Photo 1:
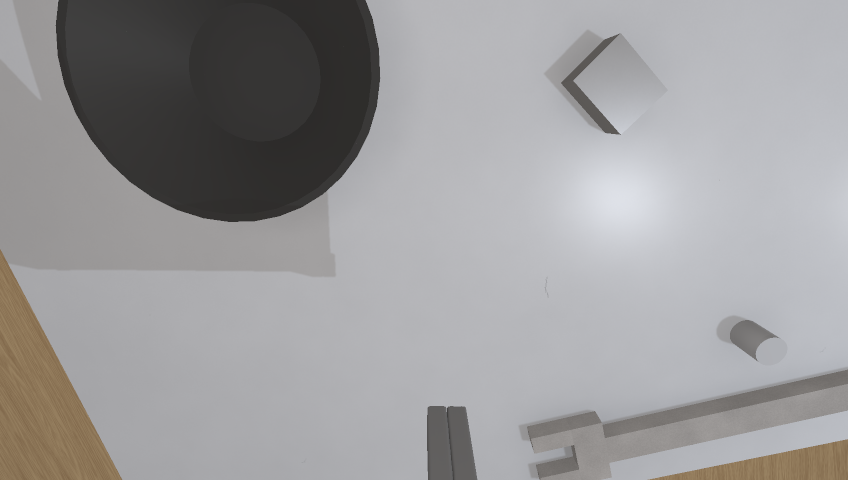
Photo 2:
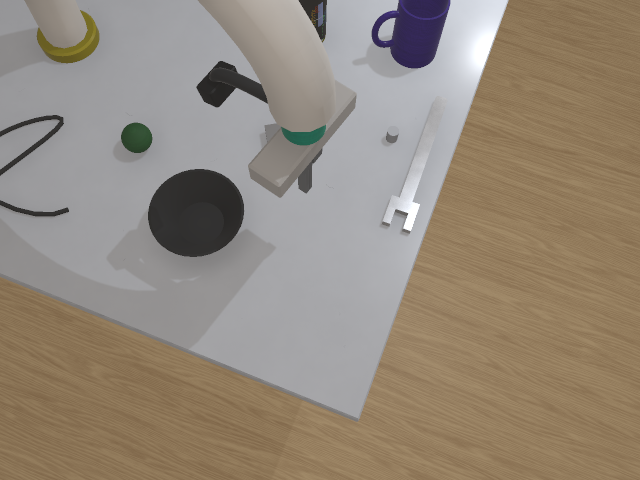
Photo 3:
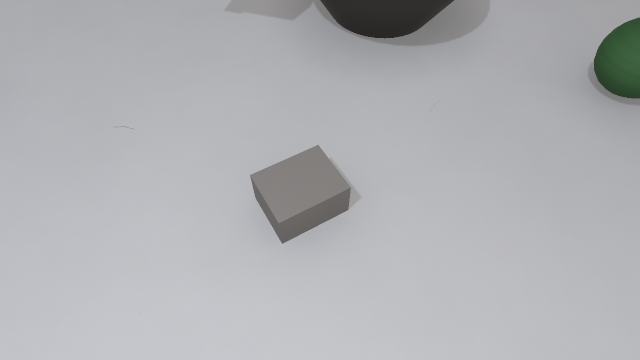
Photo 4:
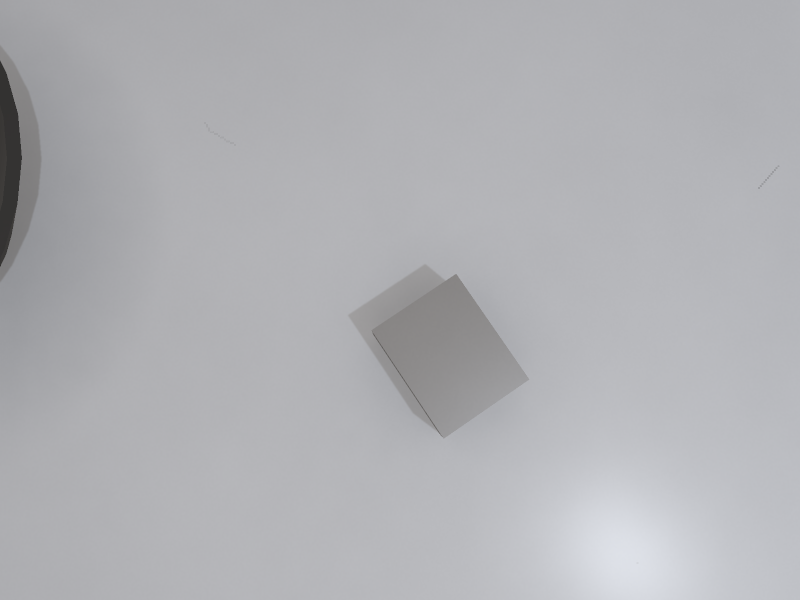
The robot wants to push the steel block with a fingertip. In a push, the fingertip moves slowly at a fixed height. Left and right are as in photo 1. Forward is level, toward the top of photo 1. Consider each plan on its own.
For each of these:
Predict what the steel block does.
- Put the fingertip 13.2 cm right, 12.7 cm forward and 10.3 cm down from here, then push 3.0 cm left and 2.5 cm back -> It slides, and turns clockwise by about 20° (seen from above).
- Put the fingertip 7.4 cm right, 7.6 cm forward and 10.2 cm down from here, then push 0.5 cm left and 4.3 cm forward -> It slides, and turns clockwise by about 30° (seen from above).
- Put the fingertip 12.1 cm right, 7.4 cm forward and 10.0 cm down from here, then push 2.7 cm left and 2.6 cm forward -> It slides along with almost no turn.
